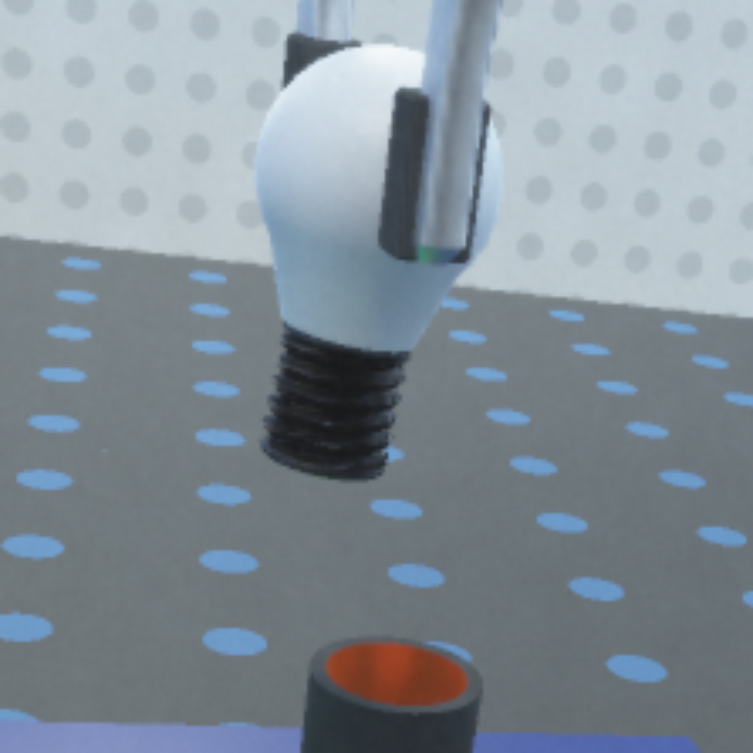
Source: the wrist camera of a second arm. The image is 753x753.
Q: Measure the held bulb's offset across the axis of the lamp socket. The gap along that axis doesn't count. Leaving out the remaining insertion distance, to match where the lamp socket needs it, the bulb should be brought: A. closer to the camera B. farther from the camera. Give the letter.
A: A
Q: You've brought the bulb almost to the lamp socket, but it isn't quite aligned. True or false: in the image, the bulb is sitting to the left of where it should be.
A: True
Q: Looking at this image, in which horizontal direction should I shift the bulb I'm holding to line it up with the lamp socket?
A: To the right.
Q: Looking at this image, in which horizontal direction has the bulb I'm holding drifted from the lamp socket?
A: To the left.
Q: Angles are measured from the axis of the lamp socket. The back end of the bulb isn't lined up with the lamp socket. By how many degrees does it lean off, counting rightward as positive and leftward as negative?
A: +5.3°
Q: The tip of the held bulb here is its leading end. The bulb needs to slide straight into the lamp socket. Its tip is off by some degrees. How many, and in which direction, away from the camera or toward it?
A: 2.7 degrees, toward the camera.
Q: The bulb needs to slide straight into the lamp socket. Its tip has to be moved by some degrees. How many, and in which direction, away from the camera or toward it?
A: 2.7 degrees, away from the camera.
